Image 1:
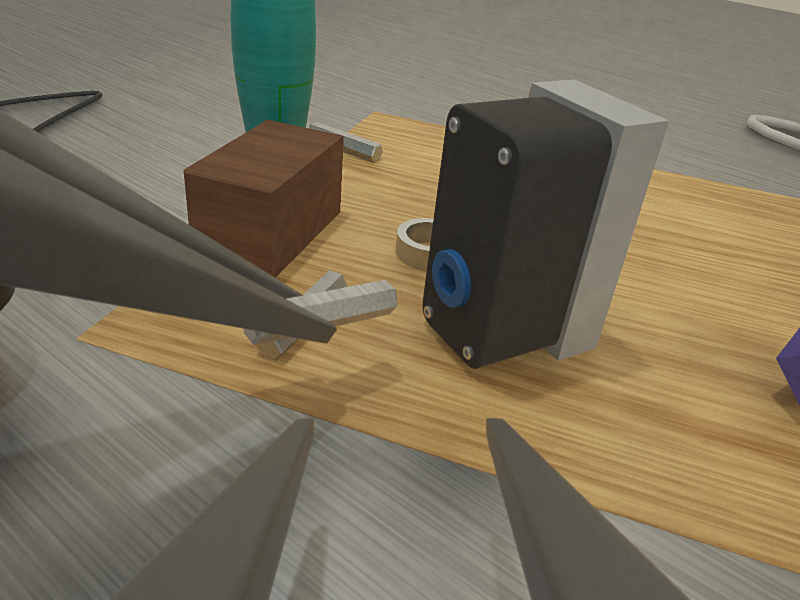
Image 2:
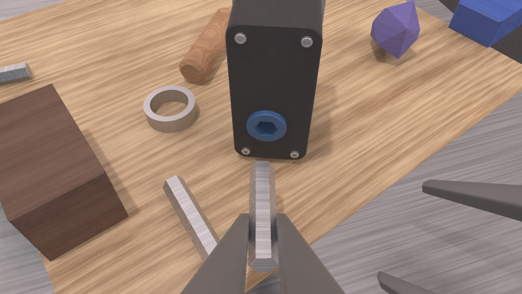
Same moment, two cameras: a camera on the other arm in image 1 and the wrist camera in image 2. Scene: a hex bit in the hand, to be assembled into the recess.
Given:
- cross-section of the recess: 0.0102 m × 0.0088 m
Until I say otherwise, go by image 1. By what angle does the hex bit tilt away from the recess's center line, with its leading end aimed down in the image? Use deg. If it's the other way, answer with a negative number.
1
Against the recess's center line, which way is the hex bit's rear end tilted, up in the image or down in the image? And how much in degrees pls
1° up
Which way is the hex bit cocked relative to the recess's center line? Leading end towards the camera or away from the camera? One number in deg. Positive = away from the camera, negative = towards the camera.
8
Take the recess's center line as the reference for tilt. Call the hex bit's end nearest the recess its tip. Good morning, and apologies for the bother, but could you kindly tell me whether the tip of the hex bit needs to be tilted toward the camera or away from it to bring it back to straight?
Toward
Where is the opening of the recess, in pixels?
[446, 279]
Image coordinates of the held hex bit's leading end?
[389, 296]
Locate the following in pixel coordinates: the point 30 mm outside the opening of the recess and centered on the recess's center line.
[355, 300]
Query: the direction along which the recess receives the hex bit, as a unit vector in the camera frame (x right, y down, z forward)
[0.87, -0.21, 0.45]
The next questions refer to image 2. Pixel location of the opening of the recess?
[266, 128]
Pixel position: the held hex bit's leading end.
[262, 167]
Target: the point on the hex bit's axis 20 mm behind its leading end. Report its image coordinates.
[262, 208]
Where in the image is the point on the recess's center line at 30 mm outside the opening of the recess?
[259, 187]
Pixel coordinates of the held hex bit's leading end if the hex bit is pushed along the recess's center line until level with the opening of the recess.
[266, 131]
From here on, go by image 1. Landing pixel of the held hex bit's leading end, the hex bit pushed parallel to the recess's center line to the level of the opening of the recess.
[446, 283]
